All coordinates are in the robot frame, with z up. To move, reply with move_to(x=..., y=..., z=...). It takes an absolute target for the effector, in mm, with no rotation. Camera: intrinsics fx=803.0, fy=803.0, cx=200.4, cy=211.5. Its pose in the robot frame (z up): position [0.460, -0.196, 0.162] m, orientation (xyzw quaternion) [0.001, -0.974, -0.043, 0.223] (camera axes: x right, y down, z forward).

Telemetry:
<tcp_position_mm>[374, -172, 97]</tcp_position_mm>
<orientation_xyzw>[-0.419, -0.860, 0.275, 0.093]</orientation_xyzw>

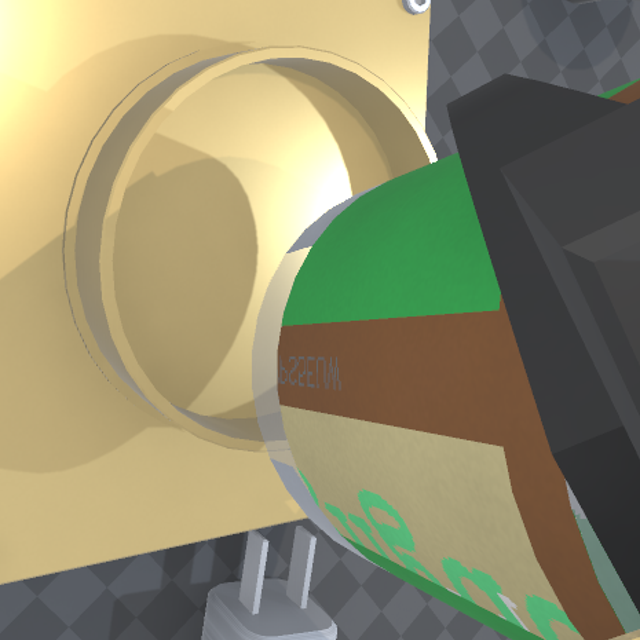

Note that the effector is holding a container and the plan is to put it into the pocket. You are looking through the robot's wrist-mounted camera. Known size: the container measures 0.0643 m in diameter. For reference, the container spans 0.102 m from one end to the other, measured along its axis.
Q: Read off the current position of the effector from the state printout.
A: [374, -172, 97]

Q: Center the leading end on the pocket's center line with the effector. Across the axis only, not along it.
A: move_to(x=385, y=-189, z=97)

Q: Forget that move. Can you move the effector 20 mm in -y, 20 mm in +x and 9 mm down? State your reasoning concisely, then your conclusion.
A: Now at [374, -172, 97]
Move by [20, -20, -9]
x: 374 + 20 = 394
y: -172 - 20 = -192
z: 97 - 9 = 88
So: move_to(x=394, y=-192, z=88)
